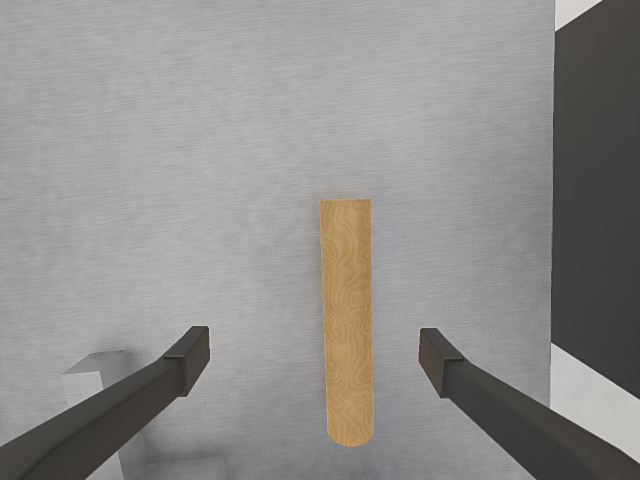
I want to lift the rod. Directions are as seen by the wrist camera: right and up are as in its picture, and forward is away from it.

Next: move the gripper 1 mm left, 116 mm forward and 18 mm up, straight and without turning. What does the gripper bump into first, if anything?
The table

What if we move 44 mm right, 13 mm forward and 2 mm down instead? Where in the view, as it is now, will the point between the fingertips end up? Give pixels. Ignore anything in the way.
(408, 339)

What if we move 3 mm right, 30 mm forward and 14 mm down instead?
(322, 352)

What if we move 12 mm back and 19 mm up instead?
(314, 306)

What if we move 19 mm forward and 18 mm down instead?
(315, 367)

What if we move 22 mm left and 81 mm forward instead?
(285, 305)

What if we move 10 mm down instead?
(314, 368)

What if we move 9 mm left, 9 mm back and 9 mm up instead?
(292, 329)

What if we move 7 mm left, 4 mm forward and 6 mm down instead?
(299, 353)
